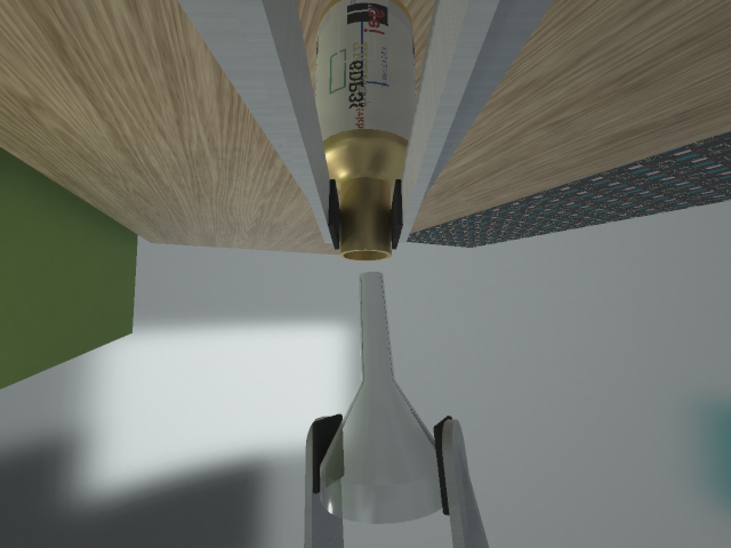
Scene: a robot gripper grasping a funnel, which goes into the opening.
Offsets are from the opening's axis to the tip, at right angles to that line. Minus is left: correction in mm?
-2.5 mm
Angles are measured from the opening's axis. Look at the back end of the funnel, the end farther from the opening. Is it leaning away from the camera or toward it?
Toward it
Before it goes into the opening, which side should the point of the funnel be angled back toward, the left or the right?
It should be angled back toward the right.
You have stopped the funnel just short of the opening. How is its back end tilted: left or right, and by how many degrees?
Right, 3.5°
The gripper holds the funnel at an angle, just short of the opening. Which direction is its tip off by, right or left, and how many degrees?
Left, 3.5 degrees
